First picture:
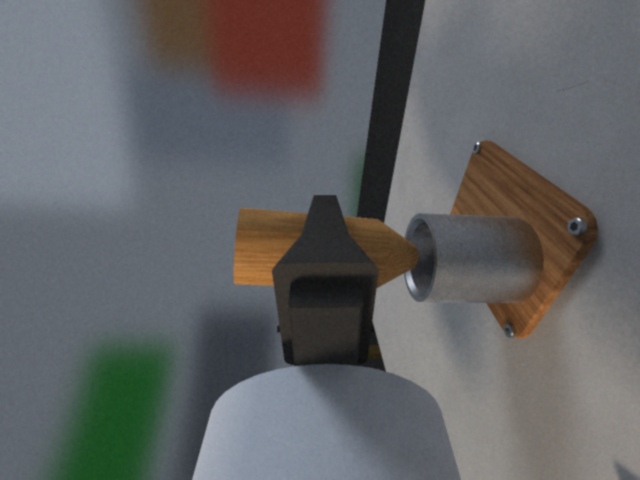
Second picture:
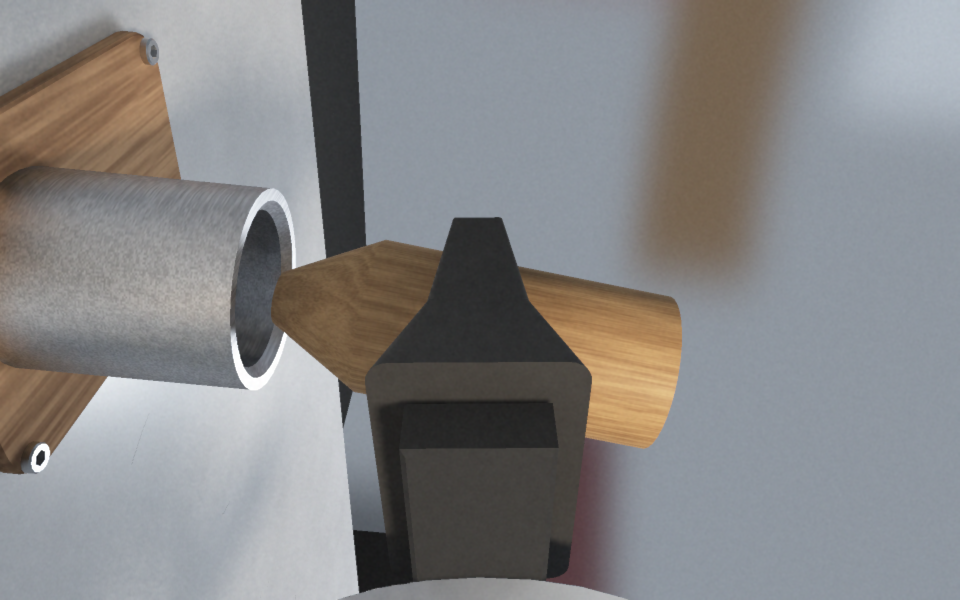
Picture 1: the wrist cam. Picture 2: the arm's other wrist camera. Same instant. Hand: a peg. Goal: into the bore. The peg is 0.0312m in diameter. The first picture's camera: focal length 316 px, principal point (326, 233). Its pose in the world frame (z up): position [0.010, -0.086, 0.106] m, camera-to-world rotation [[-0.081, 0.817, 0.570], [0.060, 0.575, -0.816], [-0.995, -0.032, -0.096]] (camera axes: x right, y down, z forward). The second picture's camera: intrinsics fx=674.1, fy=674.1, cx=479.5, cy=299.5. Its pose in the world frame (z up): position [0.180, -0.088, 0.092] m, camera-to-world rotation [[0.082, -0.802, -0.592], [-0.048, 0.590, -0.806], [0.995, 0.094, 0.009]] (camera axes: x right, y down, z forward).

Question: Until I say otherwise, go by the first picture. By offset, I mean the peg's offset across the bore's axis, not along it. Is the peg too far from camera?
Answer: No
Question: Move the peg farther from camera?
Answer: Yes
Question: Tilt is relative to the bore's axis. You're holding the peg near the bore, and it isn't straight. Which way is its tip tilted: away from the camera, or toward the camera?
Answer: away
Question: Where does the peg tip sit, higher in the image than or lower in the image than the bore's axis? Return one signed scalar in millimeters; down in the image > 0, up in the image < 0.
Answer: -0.2
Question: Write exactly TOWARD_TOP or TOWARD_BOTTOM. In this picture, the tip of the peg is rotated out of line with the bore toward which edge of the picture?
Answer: TOWARD_BOTTOM
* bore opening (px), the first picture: (417, 257)
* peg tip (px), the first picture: (412, 256)
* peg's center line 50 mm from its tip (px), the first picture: (303, 249)
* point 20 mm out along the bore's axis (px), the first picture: (374, 256)
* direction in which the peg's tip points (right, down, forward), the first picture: [0.98, 0.07, 0.19]
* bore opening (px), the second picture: (267, 289)
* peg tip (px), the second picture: (280, 297)
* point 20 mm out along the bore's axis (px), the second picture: (366, 298)
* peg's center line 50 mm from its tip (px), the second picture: (523, 345)
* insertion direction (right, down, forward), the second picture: [-1.00, -0.09, -0.01]
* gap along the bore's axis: 2.8 mm
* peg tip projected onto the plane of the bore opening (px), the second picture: (266, 296)
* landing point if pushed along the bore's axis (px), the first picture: (418, 256)
